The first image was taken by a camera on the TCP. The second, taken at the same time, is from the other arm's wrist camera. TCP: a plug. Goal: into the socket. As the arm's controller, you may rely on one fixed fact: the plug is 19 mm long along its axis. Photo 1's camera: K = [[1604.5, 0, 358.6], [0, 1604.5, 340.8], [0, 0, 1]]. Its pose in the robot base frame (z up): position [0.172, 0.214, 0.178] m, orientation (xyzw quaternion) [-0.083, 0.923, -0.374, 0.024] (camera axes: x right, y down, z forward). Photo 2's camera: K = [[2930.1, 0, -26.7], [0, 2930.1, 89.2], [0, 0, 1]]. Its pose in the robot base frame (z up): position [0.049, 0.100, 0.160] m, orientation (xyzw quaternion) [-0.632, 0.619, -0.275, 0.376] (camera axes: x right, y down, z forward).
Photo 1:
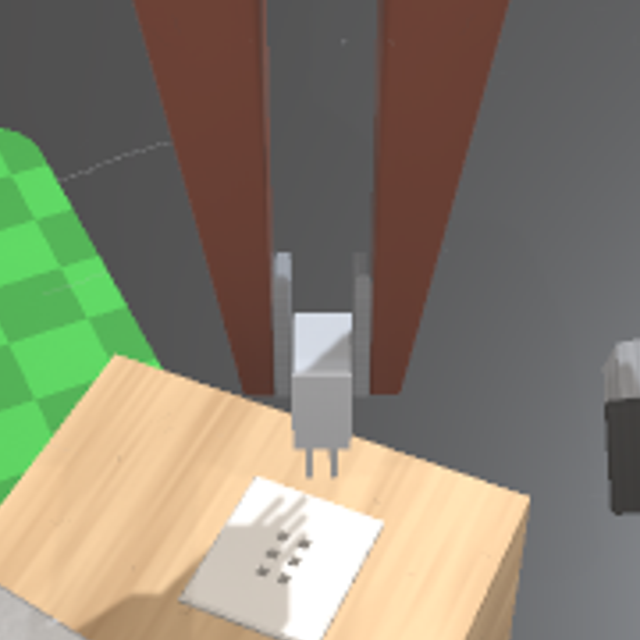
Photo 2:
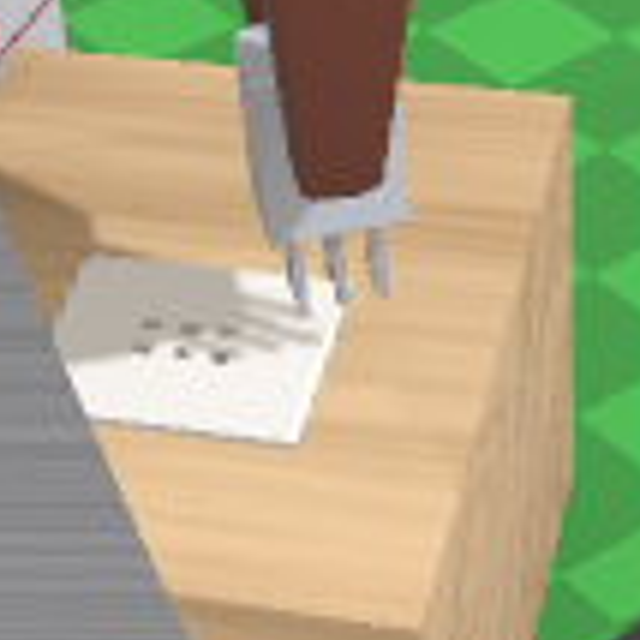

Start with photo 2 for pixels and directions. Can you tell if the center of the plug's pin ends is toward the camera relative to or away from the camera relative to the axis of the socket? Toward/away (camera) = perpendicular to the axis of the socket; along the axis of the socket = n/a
Toward
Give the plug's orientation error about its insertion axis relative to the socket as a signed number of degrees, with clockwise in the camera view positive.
-25°
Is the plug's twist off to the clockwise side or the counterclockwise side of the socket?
counterclockwise
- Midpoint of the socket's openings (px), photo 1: (283, 557)
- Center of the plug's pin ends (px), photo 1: (321, 457)
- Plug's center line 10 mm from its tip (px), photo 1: (321, 399)
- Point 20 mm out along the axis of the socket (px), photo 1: (280, 436)
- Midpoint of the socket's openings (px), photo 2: (185, 339)
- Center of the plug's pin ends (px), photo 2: (338, 290)
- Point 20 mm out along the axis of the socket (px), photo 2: (160, 87)
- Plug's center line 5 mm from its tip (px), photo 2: (331, 227)
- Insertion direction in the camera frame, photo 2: [0.12, 0.82, 0.57]
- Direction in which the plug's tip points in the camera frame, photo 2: [0.15, 0.81, 0.57]
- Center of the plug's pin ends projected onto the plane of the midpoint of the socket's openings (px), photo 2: (342, 356)
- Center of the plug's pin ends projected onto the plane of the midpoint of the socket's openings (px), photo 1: (321, 488)
